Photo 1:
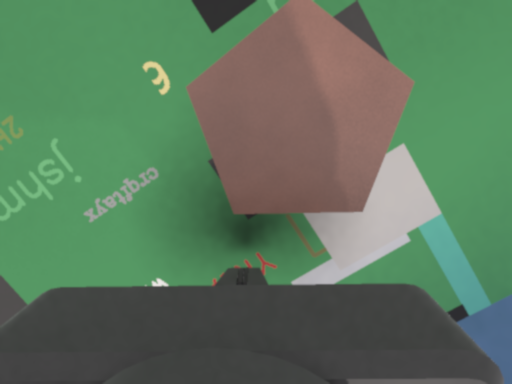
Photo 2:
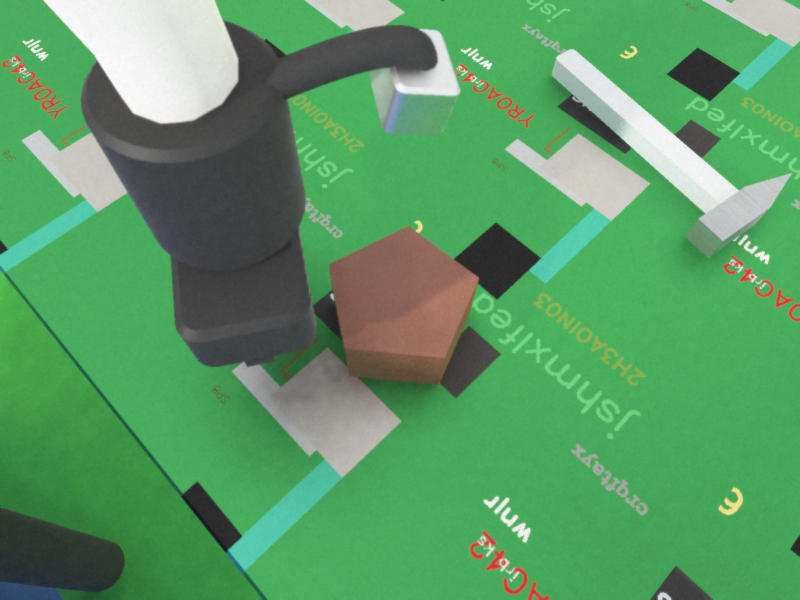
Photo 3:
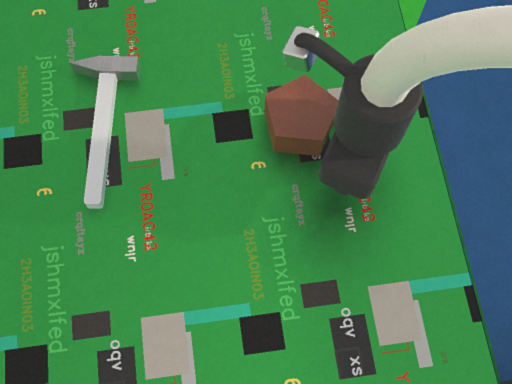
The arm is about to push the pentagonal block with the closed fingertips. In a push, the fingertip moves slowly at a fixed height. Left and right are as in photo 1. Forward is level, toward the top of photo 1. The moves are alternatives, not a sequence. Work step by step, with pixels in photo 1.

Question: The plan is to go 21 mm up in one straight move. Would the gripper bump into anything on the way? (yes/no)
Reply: Path of the gripper's tip: [244, 270] to [241, 291]
Height above the table: 12 mm to 33 mm
Nothing is in the way.
Answer: no

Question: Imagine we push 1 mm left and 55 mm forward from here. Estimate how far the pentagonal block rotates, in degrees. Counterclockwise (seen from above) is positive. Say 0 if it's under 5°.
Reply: Center of mass: [293, 121]
Path: [244, 270] to [240, 167]
Looking along the push, its line passes 25 mm left of the center of mass.
Pushing on the left turns it clockwise.
Answer: -8

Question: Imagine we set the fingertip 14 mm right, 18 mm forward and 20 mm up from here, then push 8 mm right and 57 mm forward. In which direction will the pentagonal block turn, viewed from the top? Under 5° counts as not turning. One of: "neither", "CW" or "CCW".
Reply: Center of mass: [293, 121]
Path: [272, 254] to [294, 126]
The line of the push goes through the center of mass.
That leaves almost no lever to turn it.
Answer: neither

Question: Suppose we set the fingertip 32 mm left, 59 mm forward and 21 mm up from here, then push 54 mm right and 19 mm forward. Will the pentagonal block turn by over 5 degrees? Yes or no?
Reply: Center of mass: [293, 121]
Path: [164, 166] to [292, 121]
Looking along the push, its line passes 1 mm left of the center of mass.
That leaves almost no lever to turn it.
Answer: No

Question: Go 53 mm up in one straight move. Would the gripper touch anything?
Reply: Path of the gripper's tip: [244, 270] to [236, 339]
Height above the table: 12 mm to 65 mm
Nothing is in the way.
Answer: No
